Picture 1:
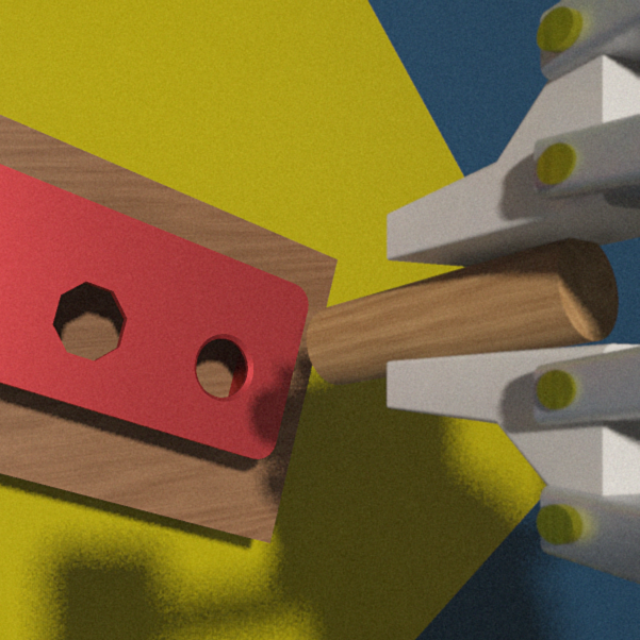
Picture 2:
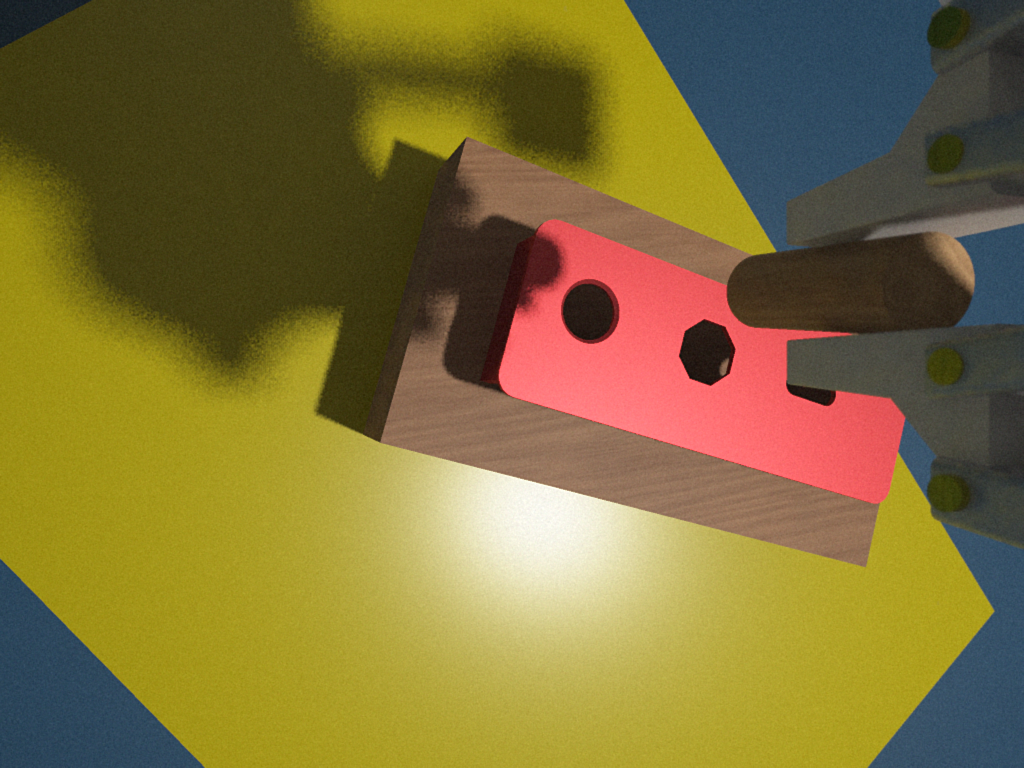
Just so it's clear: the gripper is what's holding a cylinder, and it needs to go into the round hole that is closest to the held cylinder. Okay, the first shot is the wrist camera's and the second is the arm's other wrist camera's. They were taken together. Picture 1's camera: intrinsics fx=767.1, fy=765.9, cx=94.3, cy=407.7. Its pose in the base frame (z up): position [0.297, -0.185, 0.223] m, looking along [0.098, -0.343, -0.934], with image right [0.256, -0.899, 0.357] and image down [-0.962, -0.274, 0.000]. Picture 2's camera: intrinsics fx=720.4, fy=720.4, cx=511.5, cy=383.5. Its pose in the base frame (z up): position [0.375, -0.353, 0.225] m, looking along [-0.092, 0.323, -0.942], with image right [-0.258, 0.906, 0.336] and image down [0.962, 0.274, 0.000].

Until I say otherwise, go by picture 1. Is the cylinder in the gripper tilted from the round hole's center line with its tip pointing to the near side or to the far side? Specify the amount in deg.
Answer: near side, 9°
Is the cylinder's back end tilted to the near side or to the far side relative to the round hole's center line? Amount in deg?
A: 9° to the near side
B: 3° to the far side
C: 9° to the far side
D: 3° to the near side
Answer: C
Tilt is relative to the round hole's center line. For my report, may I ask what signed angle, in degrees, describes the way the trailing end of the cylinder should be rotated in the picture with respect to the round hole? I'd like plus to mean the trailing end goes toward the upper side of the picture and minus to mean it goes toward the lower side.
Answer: -5°
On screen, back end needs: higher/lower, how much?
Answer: Lower, 5°
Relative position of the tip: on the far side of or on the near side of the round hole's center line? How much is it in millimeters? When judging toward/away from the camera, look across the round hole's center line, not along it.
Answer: near side, 9.5 mm
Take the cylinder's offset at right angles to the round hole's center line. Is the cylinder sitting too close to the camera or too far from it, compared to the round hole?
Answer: Too close
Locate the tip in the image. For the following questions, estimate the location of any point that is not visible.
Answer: (335, 345)
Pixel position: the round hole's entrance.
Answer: (224, 367)
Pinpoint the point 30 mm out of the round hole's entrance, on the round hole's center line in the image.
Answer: (296, 360)
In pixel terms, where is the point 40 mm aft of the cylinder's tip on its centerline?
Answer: (561, 293)
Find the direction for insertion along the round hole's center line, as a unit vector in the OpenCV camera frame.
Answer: [-0.36, 0.00, 0.93]
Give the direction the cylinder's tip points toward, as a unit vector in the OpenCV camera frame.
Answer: [-0.49, 0.11, 0.86]
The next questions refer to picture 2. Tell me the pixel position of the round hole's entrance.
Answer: (590, 311)
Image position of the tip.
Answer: (760, 291)
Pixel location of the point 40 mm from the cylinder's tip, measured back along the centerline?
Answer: (909, 285)
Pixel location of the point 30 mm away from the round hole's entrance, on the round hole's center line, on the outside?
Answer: (649, 298)
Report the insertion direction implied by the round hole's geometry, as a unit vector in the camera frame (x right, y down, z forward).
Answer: [-0.34, 0.00, 0.94]
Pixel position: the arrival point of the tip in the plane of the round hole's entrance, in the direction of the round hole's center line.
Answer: (623, 316)
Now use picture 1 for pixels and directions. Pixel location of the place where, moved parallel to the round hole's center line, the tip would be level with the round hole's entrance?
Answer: (190, 362)
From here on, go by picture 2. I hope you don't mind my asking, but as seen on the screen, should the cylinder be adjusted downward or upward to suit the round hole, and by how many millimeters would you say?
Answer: Upward, 3.0 mm
